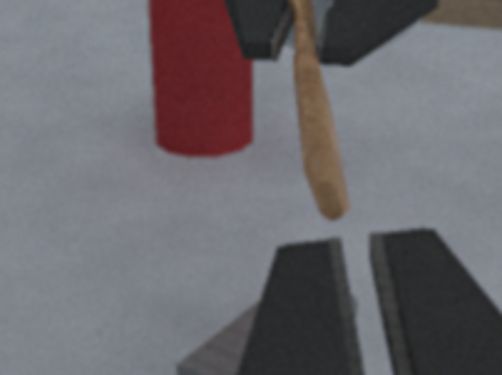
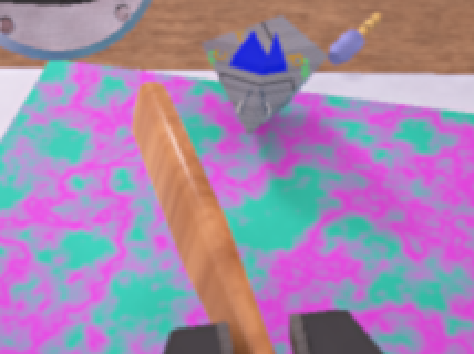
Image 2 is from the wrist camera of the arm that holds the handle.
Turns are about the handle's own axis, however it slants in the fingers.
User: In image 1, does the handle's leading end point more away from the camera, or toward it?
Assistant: toward
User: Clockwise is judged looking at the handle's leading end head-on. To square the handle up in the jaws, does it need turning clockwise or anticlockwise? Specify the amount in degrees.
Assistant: 20 degrees clockwise
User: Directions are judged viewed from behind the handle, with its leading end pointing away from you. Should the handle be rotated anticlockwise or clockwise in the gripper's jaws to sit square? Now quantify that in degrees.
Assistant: 20 degrees anticlockwise
